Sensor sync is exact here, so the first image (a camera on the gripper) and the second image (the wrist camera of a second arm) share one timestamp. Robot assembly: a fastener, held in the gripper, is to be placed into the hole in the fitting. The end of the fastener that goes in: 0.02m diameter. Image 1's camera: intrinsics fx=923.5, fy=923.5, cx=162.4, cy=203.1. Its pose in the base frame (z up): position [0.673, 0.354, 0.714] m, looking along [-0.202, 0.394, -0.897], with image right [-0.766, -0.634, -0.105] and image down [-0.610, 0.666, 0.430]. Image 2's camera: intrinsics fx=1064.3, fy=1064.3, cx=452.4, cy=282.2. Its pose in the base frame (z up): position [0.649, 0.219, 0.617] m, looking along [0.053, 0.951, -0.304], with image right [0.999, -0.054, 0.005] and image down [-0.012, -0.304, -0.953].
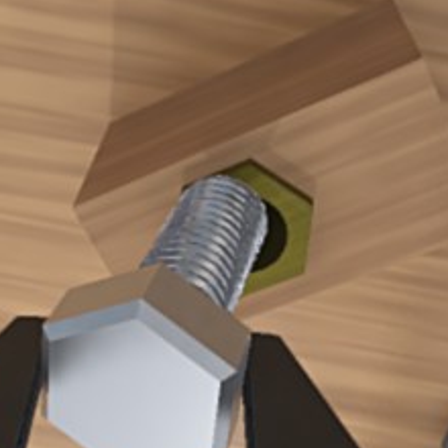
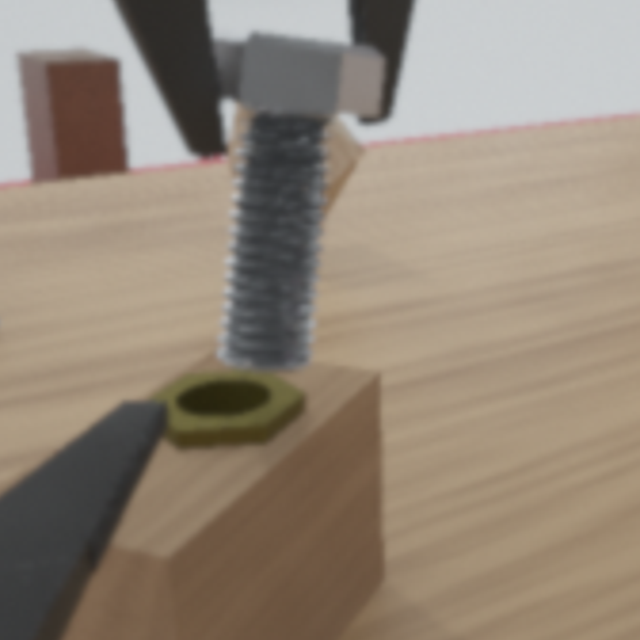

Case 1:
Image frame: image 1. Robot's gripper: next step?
Tilt the fastener's rear end 10° right, pivoting on its leading end. Move the fastener 4.8 mm right and 9.6 mm to the far side. Then push it straight in.
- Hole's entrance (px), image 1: (243, 234)
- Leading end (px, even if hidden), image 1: (223, 215)
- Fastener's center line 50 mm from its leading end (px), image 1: (159, 343)
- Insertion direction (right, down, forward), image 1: [0.11, -0.43, 0.90]
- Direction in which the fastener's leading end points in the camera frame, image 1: [0.27, -0.43, 0.86]
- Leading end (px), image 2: (264, 361)
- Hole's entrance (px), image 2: (224, 397)
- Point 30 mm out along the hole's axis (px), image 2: (215, 263)
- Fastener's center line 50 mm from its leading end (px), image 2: (287, 120)
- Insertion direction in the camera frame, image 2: [0.00, 0.95, 0.30]
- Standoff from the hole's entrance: 10.0 mm
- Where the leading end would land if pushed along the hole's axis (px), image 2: (267, 405)
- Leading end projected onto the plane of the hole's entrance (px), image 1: (225, 195)
